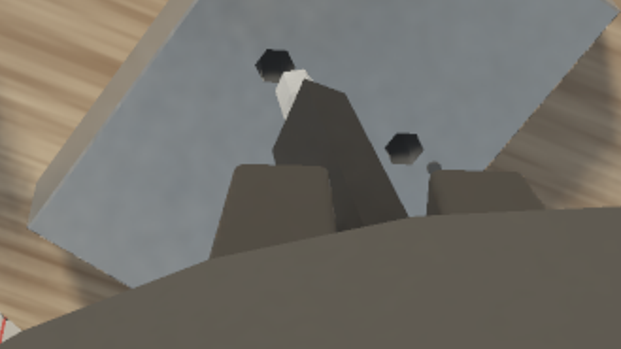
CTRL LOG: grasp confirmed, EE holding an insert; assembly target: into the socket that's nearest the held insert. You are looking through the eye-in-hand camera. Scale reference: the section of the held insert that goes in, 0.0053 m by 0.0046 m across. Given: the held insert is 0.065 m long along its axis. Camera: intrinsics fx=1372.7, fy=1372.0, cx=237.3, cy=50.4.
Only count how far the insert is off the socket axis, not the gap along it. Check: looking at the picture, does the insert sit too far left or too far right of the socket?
Too far right

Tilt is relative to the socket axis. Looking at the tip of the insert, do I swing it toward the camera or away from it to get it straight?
Toward

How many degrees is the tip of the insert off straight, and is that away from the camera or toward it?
4°, away from the camera

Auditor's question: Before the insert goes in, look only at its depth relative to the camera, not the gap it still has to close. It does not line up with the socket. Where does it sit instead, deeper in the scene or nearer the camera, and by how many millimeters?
Nearer the camera, 0.7 mm

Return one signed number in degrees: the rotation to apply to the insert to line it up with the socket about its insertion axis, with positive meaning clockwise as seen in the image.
13

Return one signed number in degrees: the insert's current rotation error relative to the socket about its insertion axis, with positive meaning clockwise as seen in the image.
-13

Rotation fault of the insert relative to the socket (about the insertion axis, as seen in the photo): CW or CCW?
CCW

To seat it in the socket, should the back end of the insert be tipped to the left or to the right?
left
